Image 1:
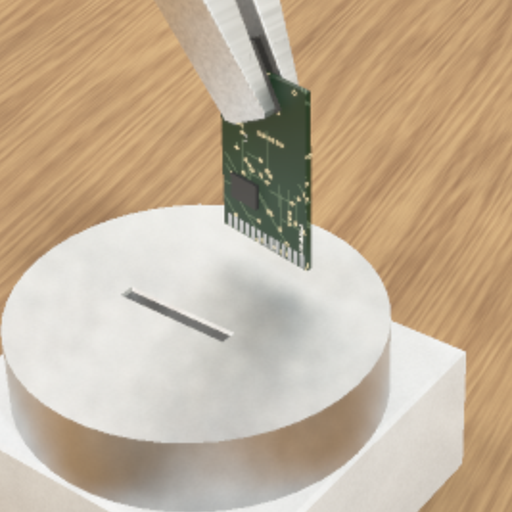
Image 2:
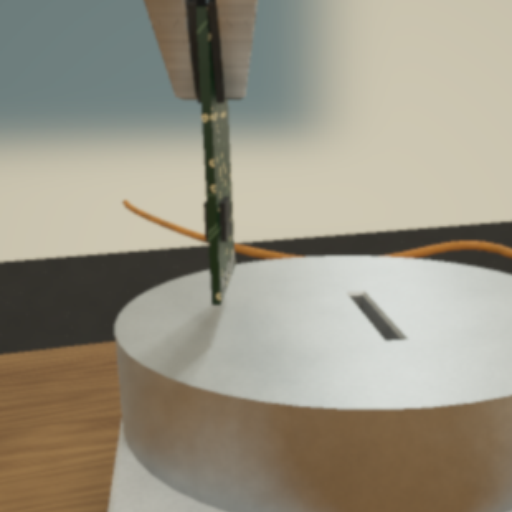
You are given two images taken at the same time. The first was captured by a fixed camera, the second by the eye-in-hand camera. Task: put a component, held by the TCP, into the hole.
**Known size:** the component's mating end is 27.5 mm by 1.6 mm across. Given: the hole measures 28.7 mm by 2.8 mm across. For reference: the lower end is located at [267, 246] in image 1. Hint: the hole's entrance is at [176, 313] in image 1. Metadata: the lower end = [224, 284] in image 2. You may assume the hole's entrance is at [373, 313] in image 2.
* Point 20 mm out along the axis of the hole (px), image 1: [171, 240]
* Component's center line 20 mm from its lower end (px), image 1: [265, 173]
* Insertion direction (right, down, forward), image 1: [0.06, 0.88, 0.47]
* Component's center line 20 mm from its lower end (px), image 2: [219, 175]
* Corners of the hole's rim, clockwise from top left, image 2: [349, 292], [362, 292], [404, 338], [387, 339]
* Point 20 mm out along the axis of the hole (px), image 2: [376, 206]
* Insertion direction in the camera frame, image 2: [0.01, 0.96, 0.29]
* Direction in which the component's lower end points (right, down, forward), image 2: [0.02, 0.96, 0.28]
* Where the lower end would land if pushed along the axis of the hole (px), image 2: [225, 312]
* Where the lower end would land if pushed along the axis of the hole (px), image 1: [267, 265]
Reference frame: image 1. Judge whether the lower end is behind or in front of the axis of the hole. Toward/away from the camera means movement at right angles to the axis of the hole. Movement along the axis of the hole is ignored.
Behind
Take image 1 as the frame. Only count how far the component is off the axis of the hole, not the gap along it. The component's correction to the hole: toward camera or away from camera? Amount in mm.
Toward camera, 17 mm.
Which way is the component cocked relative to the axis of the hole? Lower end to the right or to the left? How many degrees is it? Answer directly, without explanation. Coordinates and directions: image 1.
1° left
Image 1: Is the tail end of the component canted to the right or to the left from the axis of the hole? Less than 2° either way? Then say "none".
none
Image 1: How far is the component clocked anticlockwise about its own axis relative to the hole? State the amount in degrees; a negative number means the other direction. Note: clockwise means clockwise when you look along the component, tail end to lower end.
-9
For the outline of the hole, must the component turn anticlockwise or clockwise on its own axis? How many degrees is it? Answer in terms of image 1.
9° anticlockwise
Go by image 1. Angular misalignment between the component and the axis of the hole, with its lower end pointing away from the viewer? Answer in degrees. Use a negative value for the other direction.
0
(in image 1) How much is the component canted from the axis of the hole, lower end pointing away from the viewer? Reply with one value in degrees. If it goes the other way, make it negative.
0
